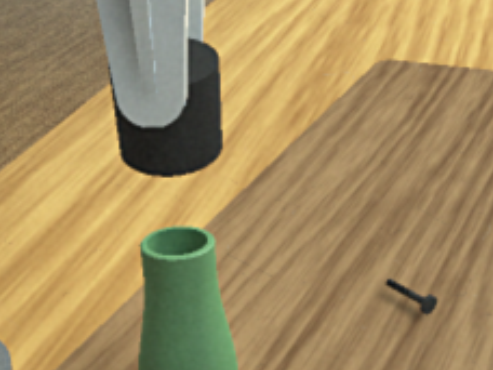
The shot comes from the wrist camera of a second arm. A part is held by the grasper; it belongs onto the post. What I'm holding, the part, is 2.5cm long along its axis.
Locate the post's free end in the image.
(177, 241)
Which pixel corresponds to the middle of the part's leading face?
(171, 148)
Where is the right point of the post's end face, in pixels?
(213, 238)
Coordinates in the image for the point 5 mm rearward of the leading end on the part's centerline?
(169, 131)
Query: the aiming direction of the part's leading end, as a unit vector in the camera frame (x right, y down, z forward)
[0.05, 0.77, 0.64]
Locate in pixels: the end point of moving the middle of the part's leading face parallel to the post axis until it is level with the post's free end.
(179, 241)
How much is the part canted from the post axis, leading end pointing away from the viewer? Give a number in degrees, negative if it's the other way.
13
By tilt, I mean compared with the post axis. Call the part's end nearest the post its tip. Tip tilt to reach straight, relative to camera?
13° toward the camera.
